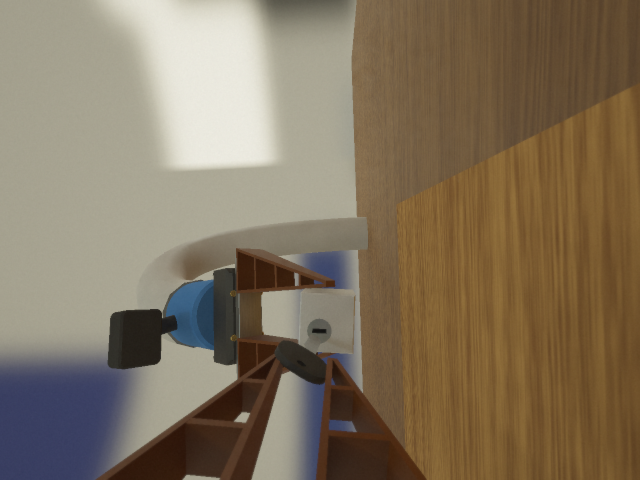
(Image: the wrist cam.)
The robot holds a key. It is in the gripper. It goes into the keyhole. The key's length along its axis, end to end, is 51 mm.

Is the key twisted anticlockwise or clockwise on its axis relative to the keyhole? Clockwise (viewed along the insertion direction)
clockwise

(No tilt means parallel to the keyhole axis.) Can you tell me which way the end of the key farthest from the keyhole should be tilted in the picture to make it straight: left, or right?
Right

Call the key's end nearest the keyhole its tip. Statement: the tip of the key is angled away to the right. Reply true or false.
true

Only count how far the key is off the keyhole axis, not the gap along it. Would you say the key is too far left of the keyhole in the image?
Yes

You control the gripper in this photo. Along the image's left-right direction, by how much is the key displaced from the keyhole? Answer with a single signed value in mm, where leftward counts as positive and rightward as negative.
+2 mm

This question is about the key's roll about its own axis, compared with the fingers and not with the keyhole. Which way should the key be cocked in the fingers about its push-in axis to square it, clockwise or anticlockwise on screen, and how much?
anticlockwise, 27°

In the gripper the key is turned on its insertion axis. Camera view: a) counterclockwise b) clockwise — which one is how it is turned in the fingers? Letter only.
b

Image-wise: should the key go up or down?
Up

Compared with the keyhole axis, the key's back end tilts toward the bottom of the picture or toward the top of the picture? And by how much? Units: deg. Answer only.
0°

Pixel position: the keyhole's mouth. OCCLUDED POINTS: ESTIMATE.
(319, 331)

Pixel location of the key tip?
(315, 337)

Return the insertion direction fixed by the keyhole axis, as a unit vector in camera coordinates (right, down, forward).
[0.06, 0.05, 1.00]

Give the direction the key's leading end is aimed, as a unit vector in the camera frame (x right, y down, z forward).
[0.12, 0.04, 0.99]

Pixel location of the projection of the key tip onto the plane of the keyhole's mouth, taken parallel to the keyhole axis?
(315, 335)

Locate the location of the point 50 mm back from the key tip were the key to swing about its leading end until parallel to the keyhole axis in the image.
(305, 369)
